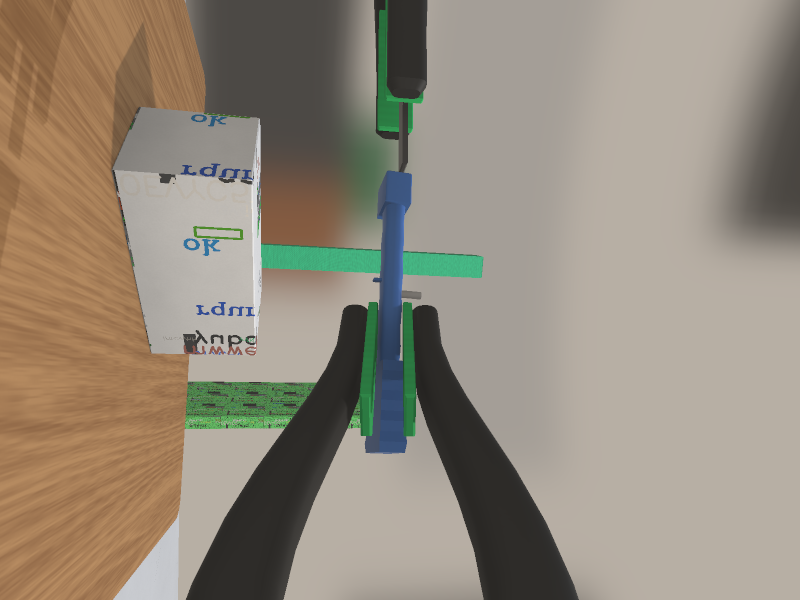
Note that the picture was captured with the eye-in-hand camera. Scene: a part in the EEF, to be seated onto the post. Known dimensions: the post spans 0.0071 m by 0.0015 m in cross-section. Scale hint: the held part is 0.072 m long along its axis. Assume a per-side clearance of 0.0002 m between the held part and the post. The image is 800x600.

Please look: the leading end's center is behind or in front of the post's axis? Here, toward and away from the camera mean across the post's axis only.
in front
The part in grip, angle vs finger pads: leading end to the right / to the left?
right
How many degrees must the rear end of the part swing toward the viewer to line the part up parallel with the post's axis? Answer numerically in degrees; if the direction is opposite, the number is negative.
-4
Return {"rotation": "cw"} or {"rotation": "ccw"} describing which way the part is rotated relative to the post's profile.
{"rotation": "cw"}
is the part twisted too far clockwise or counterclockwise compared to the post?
clockwise
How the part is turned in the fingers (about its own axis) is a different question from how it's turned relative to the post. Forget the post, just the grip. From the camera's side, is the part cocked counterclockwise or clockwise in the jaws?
clockwise
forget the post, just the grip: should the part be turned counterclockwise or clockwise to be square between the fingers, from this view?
counterclockwise
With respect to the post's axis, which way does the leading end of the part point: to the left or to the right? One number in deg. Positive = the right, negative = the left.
2
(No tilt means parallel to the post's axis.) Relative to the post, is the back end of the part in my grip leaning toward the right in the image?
No
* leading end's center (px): (394, 182)
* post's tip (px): (403, 169)
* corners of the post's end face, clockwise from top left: (402, 163), (407, 163), (403, 174), (398, 174)
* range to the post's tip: 16.5 cm
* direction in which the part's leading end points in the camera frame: [0.03, -0.96, 0.28]
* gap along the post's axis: 4.5 mm
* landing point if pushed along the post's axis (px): (394, 166)
